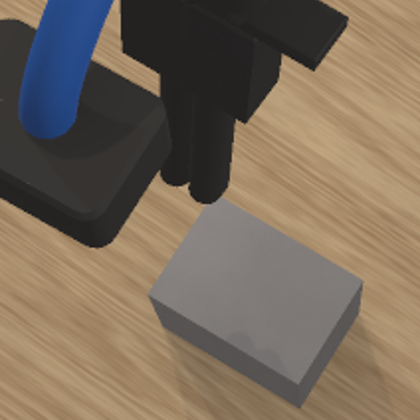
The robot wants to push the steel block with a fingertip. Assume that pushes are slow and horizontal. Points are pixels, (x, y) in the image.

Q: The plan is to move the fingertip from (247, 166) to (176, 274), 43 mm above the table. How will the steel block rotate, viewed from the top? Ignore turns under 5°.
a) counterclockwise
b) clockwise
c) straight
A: a
